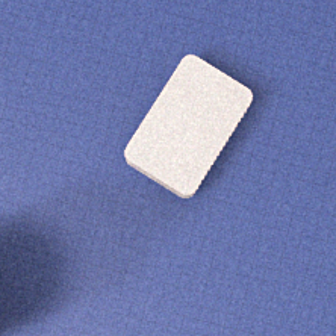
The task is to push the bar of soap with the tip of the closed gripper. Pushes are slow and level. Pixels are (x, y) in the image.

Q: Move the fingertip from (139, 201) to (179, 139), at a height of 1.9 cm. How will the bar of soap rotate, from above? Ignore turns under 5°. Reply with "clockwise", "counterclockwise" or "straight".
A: straight
